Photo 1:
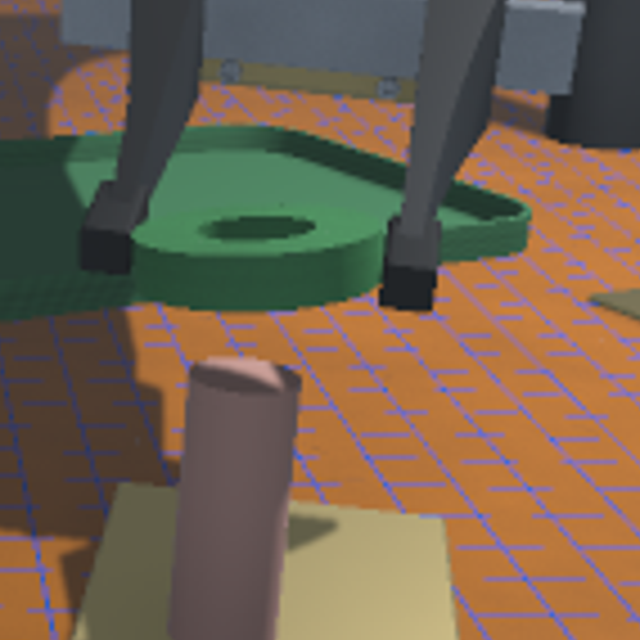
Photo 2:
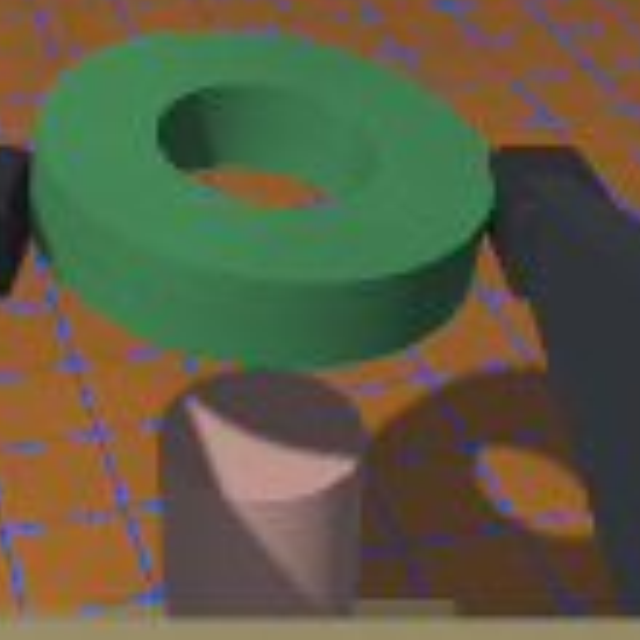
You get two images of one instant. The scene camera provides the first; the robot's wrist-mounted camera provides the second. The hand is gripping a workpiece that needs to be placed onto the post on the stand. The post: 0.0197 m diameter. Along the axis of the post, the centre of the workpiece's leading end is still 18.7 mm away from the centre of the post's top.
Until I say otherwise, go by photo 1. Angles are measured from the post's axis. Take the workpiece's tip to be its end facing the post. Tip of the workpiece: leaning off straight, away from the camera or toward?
Toward
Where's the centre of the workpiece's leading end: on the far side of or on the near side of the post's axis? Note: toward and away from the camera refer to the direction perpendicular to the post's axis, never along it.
near side
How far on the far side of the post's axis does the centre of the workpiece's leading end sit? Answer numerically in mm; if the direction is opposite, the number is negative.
-6.7
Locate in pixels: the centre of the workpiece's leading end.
(257, 282)
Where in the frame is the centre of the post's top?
(244, 375)
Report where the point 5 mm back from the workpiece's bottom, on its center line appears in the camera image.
(256, 253)
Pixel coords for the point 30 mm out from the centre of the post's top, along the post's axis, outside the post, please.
(260, 207)
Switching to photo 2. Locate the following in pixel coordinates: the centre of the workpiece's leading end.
(252, 227)
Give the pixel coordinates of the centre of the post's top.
(261, 431)
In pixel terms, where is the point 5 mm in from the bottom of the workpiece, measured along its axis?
(260, 182)
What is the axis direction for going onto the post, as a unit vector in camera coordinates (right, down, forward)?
[-0.02, 0.85, 0.53]
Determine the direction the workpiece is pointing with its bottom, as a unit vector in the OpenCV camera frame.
[-0.14, 0.82, 0.55]
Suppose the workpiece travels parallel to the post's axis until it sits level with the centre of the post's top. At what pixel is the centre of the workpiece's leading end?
(248, 387)
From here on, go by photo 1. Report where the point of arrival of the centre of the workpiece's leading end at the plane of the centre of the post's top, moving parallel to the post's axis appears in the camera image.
(247, 388)
